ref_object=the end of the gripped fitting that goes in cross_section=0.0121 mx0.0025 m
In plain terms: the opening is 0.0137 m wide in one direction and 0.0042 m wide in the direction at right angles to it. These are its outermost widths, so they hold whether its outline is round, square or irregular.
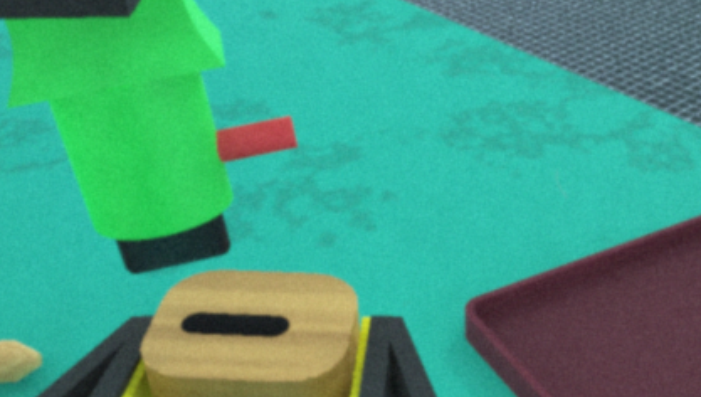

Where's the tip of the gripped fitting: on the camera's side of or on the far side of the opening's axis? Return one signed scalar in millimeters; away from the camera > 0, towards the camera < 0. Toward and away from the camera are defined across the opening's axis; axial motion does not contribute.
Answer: -1.9
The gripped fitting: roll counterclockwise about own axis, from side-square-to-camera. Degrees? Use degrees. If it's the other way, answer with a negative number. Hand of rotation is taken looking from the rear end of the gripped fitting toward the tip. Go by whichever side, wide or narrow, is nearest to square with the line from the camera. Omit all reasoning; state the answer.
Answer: -7
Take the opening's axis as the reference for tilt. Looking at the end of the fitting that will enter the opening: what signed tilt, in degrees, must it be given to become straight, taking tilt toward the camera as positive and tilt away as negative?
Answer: -6°
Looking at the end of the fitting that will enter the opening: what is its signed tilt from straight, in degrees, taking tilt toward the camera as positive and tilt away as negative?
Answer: 6°
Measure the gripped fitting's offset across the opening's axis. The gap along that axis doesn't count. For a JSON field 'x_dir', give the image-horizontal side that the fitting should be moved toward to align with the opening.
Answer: right
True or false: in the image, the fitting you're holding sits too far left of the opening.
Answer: True
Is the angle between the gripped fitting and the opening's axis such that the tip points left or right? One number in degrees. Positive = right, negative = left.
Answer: 4
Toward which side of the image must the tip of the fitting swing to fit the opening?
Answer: Left
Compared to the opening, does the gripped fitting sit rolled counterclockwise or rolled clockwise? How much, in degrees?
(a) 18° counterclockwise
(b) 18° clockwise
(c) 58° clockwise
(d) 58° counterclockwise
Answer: a
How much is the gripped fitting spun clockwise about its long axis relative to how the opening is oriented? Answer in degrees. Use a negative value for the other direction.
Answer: -18
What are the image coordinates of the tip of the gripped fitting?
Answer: [179, 259]
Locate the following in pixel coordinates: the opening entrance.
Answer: [235, 324]
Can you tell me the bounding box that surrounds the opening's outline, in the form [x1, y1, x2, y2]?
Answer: [180, 312, 289, 337]
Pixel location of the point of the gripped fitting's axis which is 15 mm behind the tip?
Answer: [142, 139]
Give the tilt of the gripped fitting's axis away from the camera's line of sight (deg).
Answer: 61
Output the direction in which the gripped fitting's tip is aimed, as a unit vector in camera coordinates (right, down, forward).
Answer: [0.11, 0.82, 0.56]
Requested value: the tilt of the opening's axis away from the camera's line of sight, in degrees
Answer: 51
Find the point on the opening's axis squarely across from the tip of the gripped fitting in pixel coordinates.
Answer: [219, 242]
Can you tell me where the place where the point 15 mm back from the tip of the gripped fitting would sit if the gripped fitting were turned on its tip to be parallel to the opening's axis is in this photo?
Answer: [153, 143]
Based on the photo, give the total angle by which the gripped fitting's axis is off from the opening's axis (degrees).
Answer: 7
